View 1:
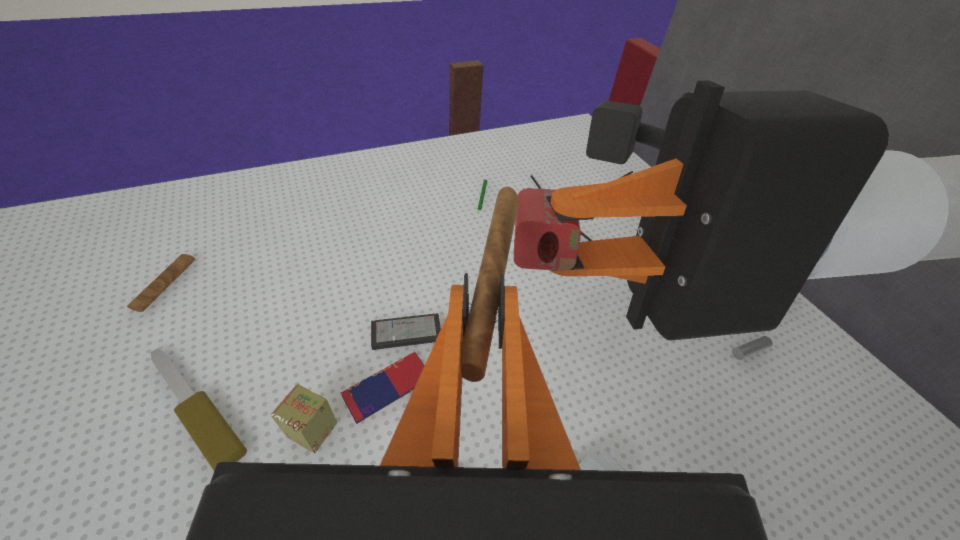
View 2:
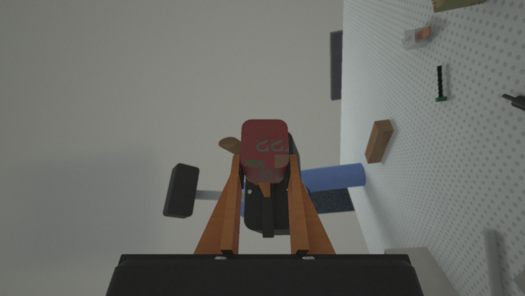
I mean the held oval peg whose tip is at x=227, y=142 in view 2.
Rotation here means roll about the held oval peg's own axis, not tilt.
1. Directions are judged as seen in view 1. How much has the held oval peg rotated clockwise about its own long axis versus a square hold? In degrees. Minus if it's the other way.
-2.3
